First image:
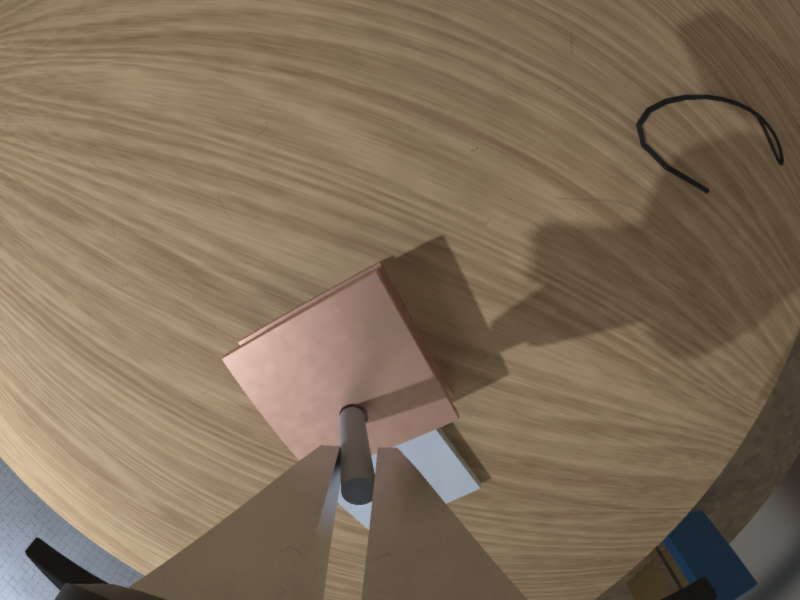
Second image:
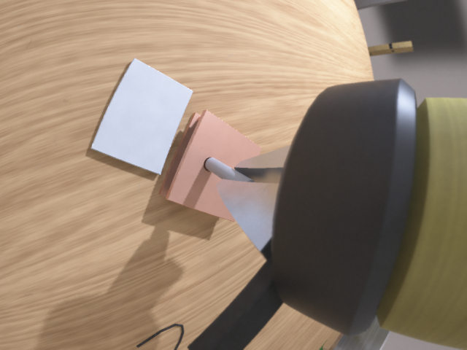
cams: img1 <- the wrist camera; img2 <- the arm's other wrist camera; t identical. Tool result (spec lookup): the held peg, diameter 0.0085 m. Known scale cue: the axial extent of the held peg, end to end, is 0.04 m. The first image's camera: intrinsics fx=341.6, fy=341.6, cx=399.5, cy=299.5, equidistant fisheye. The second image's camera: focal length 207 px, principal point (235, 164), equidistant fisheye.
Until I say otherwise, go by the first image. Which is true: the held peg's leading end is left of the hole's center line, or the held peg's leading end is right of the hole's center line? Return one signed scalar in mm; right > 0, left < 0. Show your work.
Tip at (352, 418), hole at (353, 415)
Gap along the axis ≈ 1.1 mm
Pushed straight in, it lands at (352, 416)
Its miss has a component of 1.3 px left
Scale that way ≈ 2.96 px/mm
Offset = 1.3 / 2.96 = 0.4 mm
Final answer: -0.4

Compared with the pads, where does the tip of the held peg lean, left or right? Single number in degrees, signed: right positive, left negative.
-10

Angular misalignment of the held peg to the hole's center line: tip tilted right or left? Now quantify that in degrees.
7° left

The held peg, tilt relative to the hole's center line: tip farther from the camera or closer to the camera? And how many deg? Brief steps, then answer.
If it were straight, the held peg would be seen about 36° from end-on
It's seen about 26° from end-on
Its rear end leans 36 - 26 = 10° closer to the camera, so its tip points farther from the camera
Final answer: 10° farther
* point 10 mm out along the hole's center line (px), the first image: (350, 433)
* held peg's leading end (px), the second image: (211, 163)
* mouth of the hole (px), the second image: (209, 164)
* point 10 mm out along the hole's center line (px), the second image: (218, 165)
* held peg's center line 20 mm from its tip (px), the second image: (227, 174)
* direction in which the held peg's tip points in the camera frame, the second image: [-0.57, -0.30, 0.76]
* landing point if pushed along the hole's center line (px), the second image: (210, 163)

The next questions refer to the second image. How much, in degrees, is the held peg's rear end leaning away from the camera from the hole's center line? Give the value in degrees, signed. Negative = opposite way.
0
